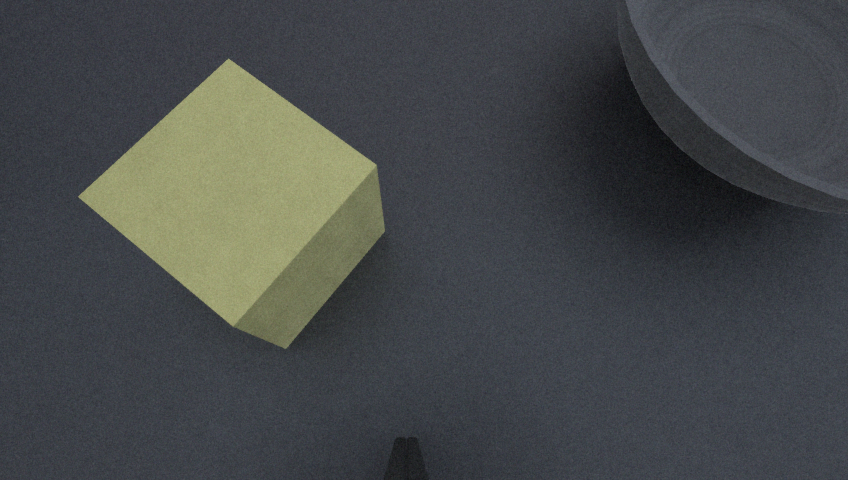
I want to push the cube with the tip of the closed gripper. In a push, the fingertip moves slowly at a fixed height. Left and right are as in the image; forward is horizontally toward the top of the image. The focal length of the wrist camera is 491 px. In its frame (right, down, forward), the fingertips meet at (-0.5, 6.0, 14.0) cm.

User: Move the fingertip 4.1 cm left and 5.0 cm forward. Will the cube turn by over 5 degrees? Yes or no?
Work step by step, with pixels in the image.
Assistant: The push goes from (406, 448) to (278, 277).
In the image, it goes mostly up.
The center of mass is at (259, 217). Projected to the push's height, it's at (275, 236).
The push's line passes left of the center of mass.
Pushing up, left of the center of mass, turns it clockwise.
Answer: Yes

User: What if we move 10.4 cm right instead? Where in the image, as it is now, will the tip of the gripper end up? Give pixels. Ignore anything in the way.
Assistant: (763, 447)

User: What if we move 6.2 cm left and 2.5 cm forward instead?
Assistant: (197, 359)

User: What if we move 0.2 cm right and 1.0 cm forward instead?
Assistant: (414, 410)
